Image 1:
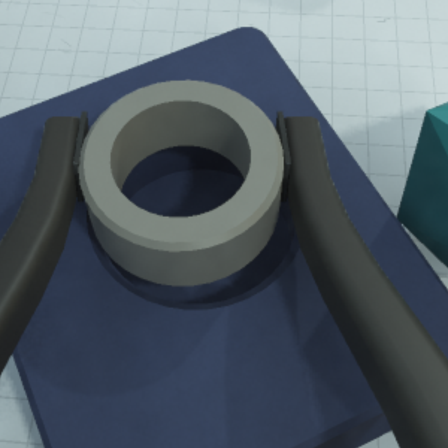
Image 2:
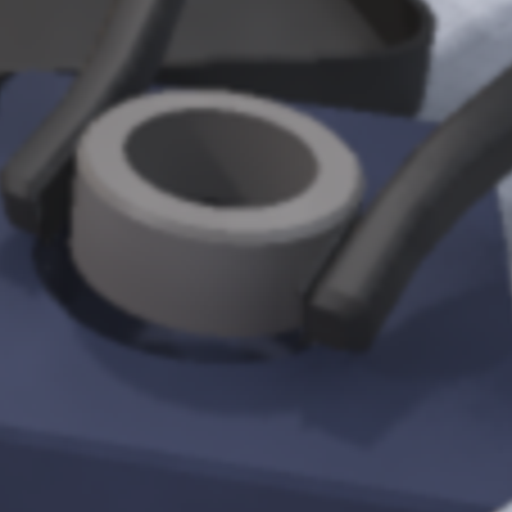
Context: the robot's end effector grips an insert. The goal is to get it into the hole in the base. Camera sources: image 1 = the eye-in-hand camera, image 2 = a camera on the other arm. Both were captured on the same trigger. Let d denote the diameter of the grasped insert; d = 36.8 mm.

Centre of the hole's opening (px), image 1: (196, 206)
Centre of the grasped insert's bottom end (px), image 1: (184, 198)
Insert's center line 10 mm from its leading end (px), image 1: (181, 170)
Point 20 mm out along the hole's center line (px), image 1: (192, 148)
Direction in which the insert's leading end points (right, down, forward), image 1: [0.05, 0.56, 0.83]
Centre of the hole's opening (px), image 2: (193, 262)
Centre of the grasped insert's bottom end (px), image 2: (209, 250)
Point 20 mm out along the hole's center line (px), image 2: (207, 133)
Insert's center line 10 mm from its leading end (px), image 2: (216, 186)
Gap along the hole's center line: 3 mm
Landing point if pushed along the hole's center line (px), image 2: (207, 268)
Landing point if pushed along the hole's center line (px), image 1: (184, 206)
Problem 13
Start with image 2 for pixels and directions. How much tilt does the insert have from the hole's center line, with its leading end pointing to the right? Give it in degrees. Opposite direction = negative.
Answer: 0
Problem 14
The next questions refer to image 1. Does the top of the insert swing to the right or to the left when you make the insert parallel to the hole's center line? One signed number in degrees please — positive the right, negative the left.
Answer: 0
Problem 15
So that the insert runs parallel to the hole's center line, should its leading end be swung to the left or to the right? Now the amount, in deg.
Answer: 0 deg
